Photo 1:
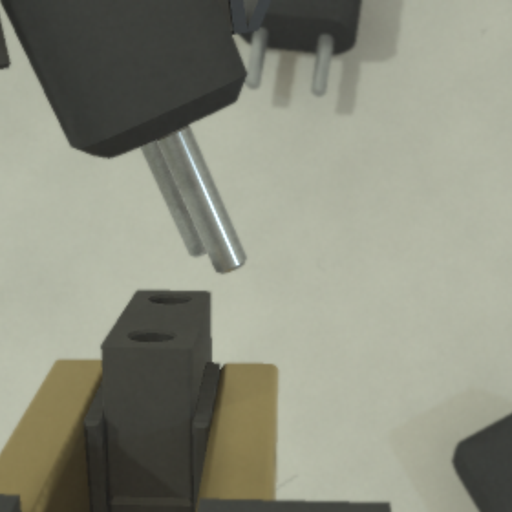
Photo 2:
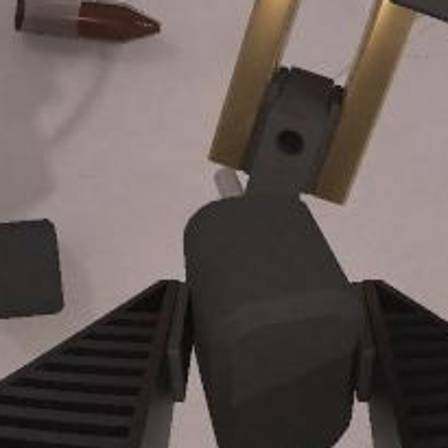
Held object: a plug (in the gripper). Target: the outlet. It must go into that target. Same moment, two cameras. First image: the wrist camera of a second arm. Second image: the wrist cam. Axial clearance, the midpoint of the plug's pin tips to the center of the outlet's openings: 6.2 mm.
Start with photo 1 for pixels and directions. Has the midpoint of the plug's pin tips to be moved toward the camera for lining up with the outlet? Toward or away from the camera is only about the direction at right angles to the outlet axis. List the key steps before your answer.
Photo 1: tip at (218, 259), outlet at (161, 316)
Photo 2: tip at (226, 218), outlet at (274, 185)
Let g be the gap along the axis, d the offset away from photo 1's camera, and s the offset to the right in photo 1
s ≈ 7.5 mm
In photo 1 it looks 7.4 mm out along the axis: 0.97 g + 0.25 d - 0.01 s = 7.4
In photo 2 it looks 9.0 mm out along the axis: 0.47 g + 0.88 d + 0.09 s = 9.0
Solving: g = 6.1 mm, d = 6.2 mm
Answer: Yes

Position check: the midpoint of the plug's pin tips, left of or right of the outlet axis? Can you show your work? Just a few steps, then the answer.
Tip at (218, 259), outlet at (161, 316)
Gap along the axis ≈ 6.2 mm
Pushed straight in, it lands at (218, 304)
Its miss has a component of 56.6 px right
Scale that way ≈ 7.54 px/mm
Offset = 56.6 / 7.54 = 7.5 mm
Answer: Right

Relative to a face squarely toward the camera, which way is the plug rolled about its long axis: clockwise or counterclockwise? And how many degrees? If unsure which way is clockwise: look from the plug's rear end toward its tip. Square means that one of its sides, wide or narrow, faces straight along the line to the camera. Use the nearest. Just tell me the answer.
Counterclockwise, 8 deg

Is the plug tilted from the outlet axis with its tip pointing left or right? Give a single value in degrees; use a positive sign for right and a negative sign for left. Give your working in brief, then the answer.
Tip at (218, 259)
30 mm back along its center line: (118, 36)
If it were straight, that would be at (217, 17)
The difference has a component of 99.3 px left
At about 8.18 px/mm, that's 99.3 / 8.18 = 12.1 mm
Its rear end leans asin(12.1 / 30) = 24° that way, so its tip points right
Answer: +24

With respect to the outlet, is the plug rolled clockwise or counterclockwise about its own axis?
Counterclockwise
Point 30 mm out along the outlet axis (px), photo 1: (155, 69)
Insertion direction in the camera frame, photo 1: [-0.02, 0.93, 0.36]
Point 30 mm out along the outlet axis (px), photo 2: (245, 269)
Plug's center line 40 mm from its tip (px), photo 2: (279, 366)
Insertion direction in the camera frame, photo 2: [0.16, -0.35, 0.92]
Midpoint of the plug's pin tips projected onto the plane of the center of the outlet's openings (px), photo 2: (232, 203)

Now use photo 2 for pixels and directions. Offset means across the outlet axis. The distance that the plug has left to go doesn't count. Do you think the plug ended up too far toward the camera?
No
